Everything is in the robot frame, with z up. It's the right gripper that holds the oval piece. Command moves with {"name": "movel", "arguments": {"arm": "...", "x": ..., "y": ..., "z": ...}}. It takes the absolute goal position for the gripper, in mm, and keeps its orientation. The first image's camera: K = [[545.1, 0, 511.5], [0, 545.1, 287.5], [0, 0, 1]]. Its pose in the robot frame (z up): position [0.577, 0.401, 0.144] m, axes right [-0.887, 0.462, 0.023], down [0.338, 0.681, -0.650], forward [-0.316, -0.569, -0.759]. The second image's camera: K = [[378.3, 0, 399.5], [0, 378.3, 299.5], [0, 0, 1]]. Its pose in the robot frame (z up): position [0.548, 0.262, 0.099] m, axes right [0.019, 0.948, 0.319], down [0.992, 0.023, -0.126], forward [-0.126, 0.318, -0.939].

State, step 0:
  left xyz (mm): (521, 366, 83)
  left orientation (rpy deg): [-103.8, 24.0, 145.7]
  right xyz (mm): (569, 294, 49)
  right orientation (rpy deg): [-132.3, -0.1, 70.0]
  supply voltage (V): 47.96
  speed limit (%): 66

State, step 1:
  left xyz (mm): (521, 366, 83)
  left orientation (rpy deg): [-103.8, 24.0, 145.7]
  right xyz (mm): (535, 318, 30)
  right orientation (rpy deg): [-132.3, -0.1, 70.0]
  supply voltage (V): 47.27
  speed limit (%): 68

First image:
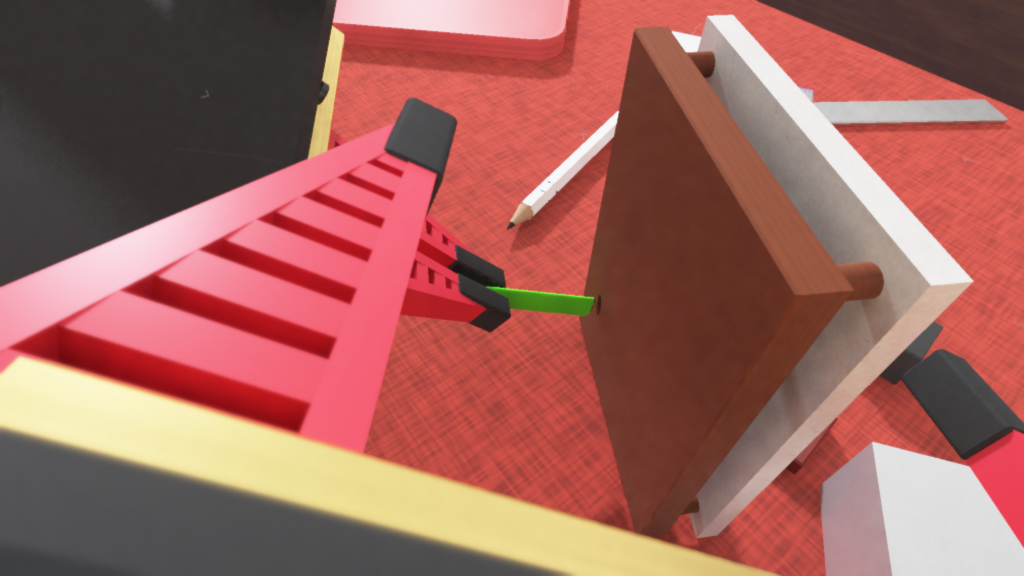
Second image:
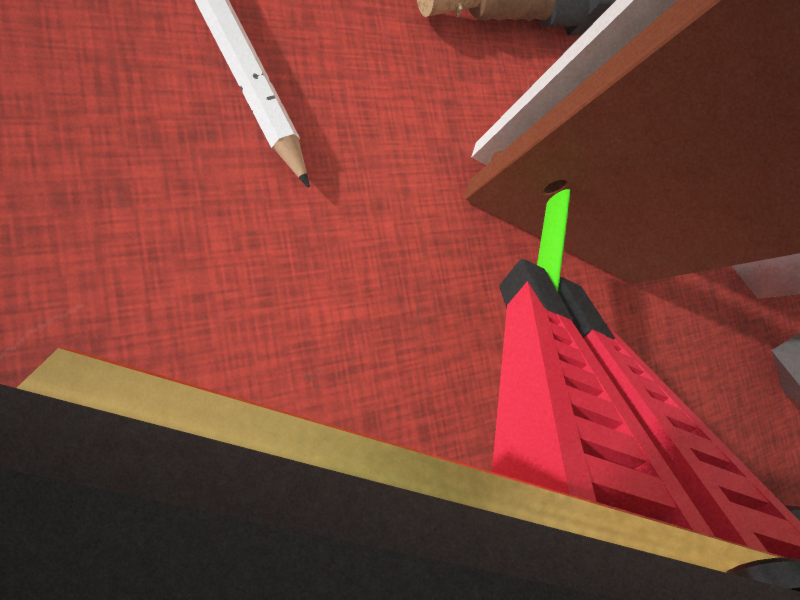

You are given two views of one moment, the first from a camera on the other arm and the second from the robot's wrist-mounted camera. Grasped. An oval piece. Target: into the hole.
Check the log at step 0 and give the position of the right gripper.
(569, 294, 49)

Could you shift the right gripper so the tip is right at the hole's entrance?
{"name": "movel", "arguments": {"arm": "right", "x": 532, "y": 318, "z": 29}}

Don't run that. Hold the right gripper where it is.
{"name": "movel", "arguments": {"arm": "right", "x": 535, "y": 318, "z": 30}}

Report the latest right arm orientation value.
[-132.3, -0.1, 70.0]
